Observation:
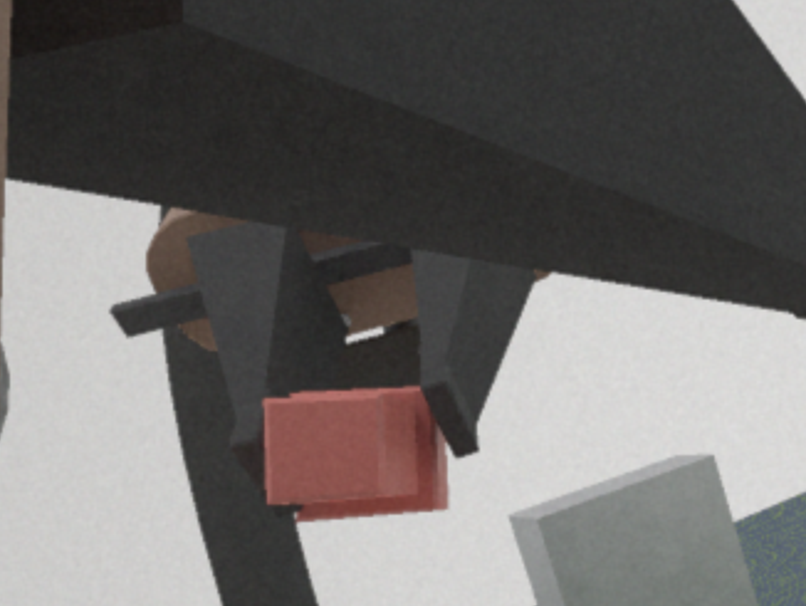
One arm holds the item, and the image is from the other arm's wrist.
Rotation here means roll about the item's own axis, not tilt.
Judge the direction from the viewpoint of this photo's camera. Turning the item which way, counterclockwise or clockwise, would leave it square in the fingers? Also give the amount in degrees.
counterclockwise, 16°
